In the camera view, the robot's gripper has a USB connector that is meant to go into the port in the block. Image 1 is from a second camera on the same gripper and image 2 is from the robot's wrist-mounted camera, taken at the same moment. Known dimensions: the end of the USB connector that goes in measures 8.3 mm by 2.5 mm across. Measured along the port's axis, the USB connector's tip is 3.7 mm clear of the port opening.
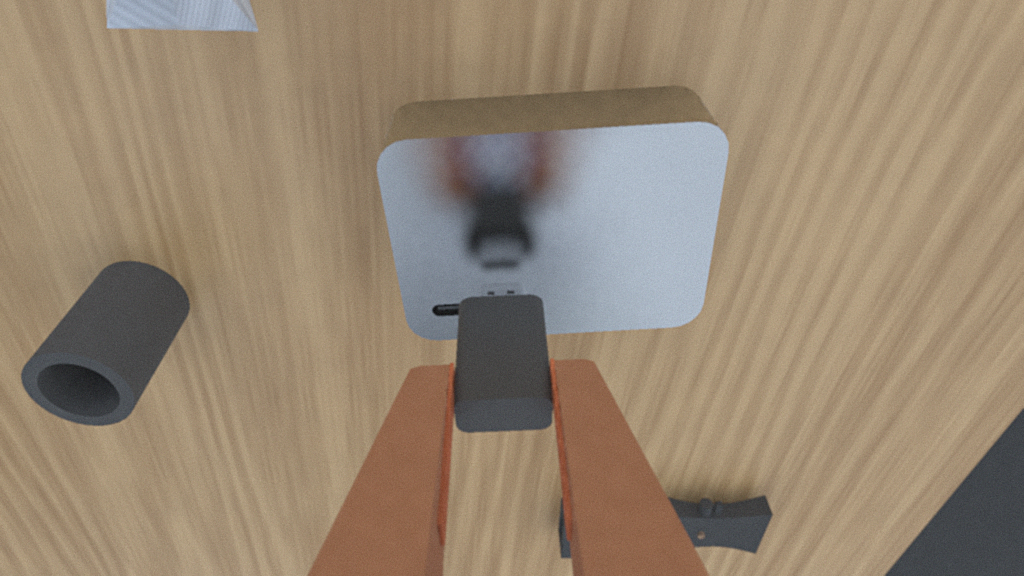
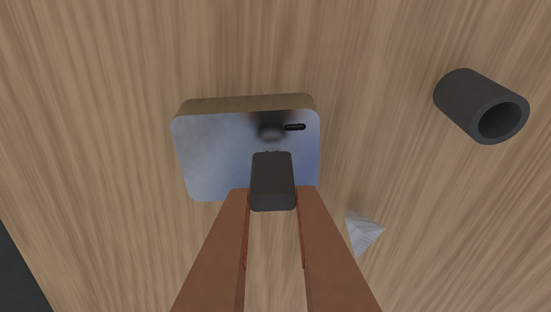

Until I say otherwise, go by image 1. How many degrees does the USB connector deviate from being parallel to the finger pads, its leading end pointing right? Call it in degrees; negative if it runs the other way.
0

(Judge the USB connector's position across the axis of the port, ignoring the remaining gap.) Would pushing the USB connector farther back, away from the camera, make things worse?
No

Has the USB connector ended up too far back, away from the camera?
No

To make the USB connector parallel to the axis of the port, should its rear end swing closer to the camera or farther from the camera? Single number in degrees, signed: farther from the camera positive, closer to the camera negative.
0

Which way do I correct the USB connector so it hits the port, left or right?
left

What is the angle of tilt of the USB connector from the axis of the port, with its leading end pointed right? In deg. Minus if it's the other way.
0

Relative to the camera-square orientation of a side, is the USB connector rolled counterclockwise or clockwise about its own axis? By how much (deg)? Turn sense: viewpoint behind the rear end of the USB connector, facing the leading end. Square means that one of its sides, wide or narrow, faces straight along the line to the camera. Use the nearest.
Counterclockwise, 2°

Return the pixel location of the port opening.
(453, 309)

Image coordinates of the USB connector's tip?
(500, 287)

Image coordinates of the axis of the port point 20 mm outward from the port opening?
(448, 380)

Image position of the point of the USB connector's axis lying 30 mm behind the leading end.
(503, 404)

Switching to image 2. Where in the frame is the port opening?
(295, 127)

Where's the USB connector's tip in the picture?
(271, 149)

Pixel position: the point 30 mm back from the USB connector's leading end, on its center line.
(272, 198)

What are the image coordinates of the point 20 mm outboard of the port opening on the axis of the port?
(299, 153)

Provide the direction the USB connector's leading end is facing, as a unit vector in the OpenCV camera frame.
[-0.02, -0.55, 0.84]

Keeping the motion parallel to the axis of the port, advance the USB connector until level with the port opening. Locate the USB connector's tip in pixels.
(271, 144)

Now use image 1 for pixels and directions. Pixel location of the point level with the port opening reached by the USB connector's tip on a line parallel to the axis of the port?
(500, 276)
